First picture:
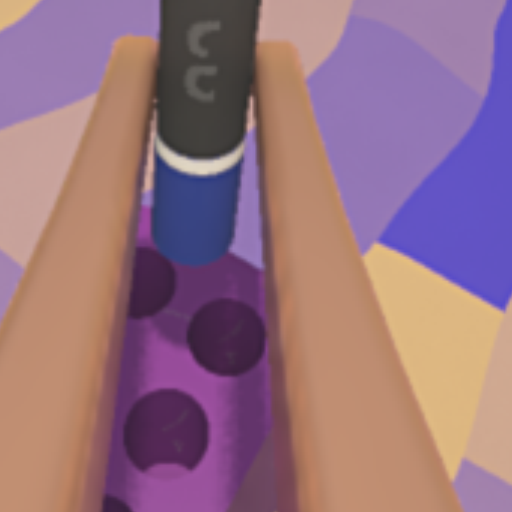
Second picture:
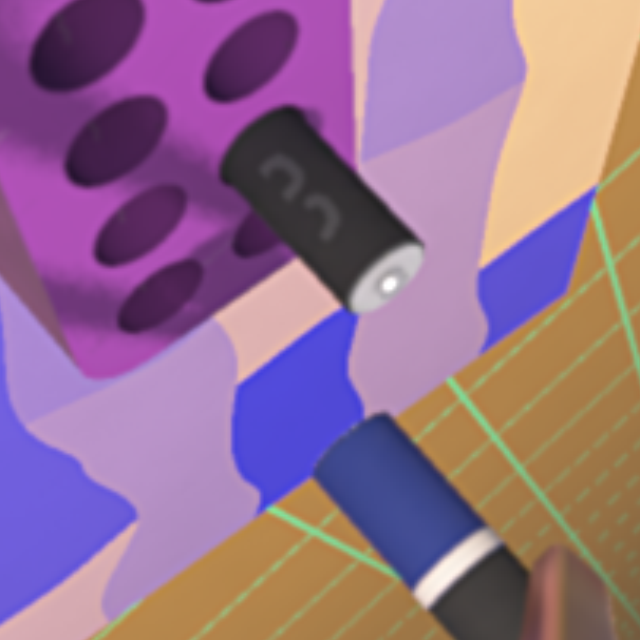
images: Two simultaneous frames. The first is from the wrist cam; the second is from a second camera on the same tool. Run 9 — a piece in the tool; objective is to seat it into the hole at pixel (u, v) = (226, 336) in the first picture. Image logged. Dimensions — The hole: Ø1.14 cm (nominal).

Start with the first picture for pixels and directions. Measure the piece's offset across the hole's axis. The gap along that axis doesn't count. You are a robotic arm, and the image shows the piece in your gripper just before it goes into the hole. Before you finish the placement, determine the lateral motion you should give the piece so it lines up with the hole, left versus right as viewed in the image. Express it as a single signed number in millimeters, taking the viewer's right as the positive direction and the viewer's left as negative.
+5.2 mm

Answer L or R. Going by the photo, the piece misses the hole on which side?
L

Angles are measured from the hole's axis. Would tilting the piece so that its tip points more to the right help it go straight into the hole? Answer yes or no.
yes

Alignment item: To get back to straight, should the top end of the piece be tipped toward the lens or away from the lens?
The top end should be tipped 5° toward the lens.

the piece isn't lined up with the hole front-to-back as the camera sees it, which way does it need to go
back, away from the camera

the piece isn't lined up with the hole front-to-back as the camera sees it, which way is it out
forward, toward the camera
